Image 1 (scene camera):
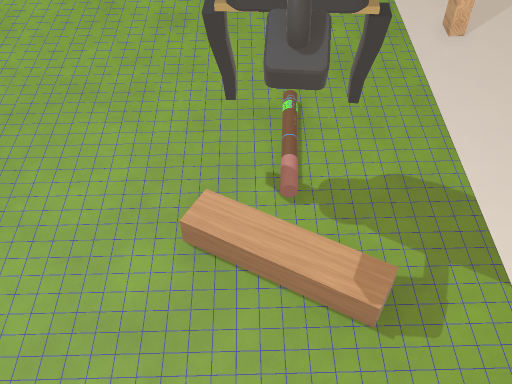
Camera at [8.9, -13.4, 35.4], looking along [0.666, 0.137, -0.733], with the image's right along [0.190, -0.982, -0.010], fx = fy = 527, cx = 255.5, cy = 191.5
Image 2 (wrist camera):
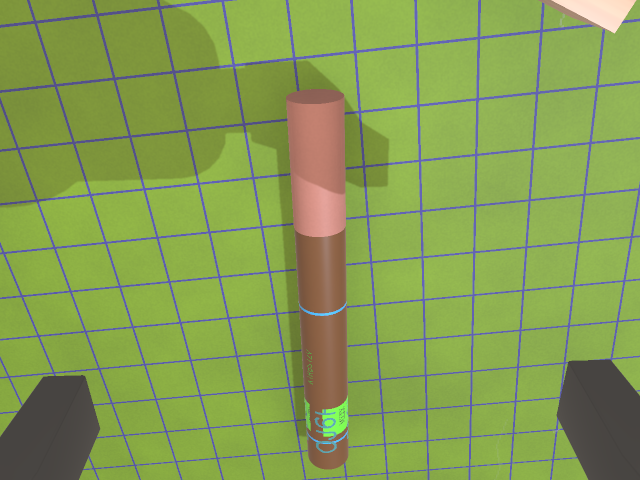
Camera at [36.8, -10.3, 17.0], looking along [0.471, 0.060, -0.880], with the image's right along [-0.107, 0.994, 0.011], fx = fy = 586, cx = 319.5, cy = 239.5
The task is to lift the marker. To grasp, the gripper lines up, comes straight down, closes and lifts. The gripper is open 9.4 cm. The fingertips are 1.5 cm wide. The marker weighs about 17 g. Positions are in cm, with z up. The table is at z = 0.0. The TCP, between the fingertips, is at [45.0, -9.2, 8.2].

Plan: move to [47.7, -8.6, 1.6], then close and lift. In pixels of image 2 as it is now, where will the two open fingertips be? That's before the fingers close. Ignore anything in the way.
[185, 317] and [477, 308]

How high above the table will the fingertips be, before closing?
1.6 cm

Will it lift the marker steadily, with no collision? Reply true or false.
false
